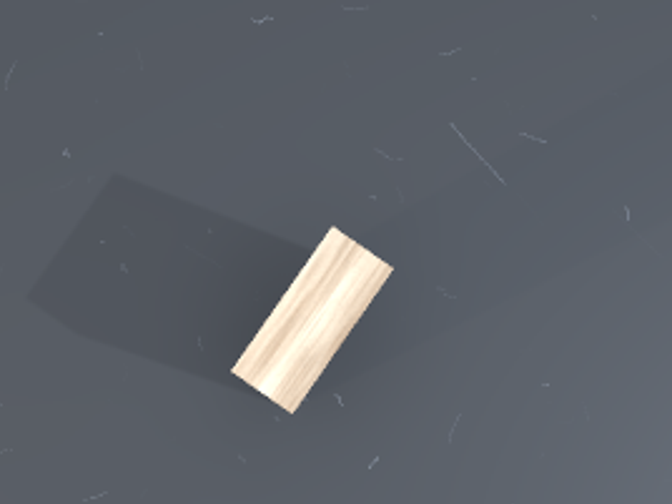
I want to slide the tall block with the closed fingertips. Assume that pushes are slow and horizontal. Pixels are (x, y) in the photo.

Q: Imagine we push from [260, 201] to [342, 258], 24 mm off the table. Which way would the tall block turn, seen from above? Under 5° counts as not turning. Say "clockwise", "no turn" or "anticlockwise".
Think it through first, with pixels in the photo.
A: In the photo, it goes mostly right.
The center of mass is at [310, 326].
The push's line passes above the center of mass.
Pushing right, above the center of mass, turns it clockwise.
Answer: clockwise
